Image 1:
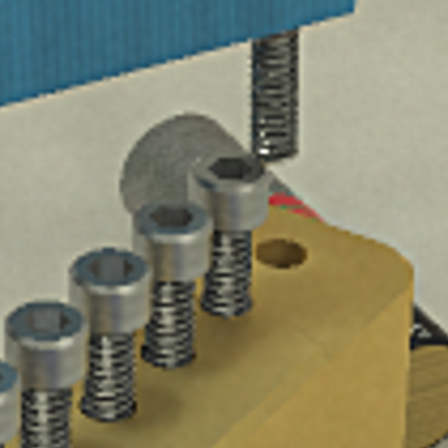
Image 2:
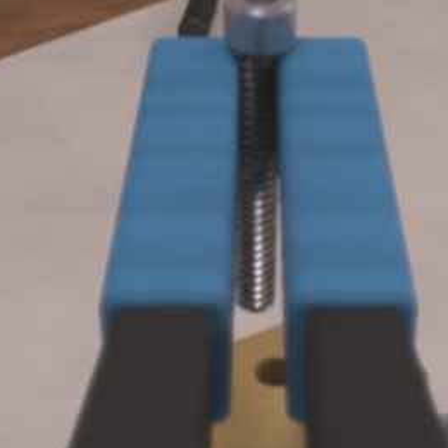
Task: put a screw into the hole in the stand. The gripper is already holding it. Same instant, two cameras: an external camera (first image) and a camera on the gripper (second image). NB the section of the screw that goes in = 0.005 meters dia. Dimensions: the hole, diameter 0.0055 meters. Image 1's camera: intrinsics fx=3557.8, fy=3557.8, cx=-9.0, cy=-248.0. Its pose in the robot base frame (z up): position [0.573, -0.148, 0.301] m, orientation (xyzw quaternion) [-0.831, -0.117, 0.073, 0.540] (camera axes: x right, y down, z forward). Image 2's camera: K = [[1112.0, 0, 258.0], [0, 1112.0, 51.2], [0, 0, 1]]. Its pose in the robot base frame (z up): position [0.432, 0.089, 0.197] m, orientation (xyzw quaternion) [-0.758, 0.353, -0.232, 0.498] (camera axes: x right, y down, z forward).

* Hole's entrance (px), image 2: (276, 372)
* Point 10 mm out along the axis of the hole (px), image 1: (284, 168)
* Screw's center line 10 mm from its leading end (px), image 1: (274, 68)
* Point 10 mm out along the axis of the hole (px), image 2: (276, 304)
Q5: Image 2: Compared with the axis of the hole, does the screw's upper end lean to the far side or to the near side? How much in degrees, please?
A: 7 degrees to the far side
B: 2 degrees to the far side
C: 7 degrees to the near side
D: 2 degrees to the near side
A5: D
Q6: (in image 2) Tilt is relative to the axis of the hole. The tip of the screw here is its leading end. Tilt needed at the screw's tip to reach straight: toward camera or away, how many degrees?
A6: Toward, 2°
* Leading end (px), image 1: (273, 153)
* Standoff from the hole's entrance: 10.3 mm
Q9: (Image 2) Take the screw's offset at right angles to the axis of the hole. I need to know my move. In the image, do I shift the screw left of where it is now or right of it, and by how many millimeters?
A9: Right of it, 2.6 mm
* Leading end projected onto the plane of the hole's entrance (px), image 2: (255, 371)
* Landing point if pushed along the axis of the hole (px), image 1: (270, 240)
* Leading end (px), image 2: (255, 301)
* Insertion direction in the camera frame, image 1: [0.00, 0.91, 0.41]
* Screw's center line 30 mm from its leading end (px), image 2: (259, 78)
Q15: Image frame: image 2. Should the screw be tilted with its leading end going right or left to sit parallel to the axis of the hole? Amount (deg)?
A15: Right, 1 degree
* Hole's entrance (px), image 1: (280, 253)
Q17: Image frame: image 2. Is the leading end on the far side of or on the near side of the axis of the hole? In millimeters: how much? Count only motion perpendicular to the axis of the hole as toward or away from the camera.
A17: Far side, 0.2 mm
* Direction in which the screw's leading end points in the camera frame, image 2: [-0.02, 0.90, 0.44]
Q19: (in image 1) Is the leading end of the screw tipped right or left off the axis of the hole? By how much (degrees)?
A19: Right, 2 degrees
